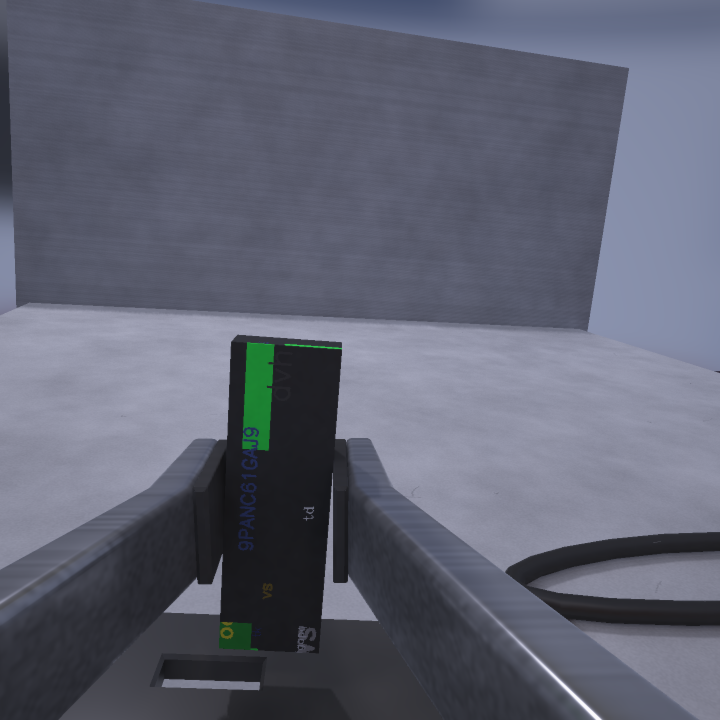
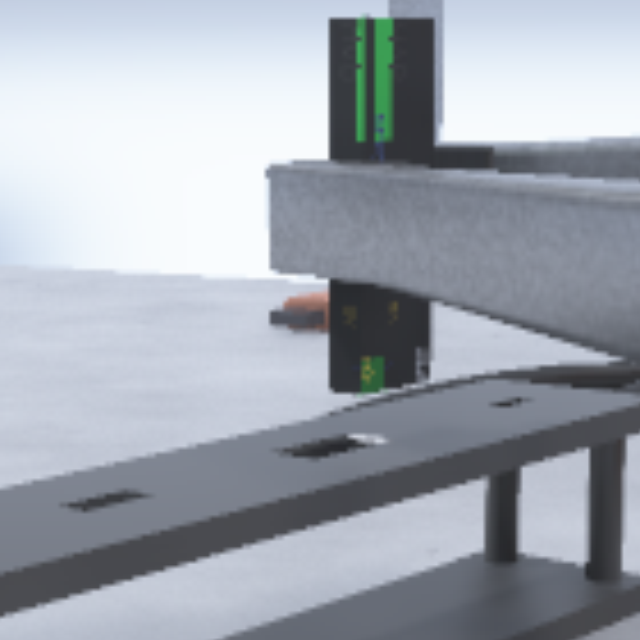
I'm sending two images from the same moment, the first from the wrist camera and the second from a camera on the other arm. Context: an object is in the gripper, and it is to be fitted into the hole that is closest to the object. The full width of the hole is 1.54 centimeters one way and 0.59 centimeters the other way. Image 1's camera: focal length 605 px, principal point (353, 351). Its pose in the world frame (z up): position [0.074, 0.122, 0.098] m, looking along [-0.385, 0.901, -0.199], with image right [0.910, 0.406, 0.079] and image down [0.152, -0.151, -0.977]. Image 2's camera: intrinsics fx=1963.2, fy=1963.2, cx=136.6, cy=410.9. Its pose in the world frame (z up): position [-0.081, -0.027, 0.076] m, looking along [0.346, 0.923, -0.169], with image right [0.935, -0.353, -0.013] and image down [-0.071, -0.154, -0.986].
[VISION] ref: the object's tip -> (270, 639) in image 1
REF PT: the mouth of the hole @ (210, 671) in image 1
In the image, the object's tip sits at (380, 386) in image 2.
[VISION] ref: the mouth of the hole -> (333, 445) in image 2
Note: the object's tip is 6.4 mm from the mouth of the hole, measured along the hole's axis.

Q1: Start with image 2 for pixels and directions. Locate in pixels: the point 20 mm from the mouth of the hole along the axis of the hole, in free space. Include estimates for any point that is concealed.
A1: (333, 285)
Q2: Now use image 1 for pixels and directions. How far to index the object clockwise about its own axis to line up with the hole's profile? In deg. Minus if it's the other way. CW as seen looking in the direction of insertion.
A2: -1
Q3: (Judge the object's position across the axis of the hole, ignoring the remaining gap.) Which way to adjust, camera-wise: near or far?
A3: Far.
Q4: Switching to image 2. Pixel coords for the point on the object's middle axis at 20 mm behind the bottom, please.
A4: (381, 228)
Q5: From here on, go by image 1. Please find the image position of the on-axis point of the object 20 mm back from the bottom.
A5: (278, 517)
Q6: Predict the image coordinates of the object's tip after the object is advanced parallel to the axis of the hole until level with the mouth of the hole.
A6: (268, 676)
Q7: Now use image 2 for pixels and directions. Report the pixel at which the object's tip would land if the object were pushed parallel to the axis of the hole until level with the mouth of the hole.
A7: (379, 436)
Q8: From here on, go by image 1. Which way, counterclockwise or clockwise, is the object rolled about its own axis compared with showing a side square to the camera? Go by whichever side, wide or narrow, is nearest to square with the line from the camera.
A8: Clockwise
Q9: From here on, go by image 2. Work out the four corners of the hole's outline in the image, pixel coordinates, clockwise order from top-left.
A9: (275, 452), (350, 434), (388, 439), (314, 457)
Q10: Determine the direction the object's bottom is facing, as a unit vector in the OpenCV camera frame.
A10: [0.01, 0.99, 0.17]
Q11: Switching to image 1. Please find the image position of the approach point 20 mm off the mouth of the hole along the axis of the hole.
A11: (215, 552)
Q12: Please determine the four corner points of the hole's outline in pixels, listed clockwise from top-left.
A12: (164, 655), (263, 659), (259, 687), (154, 683)
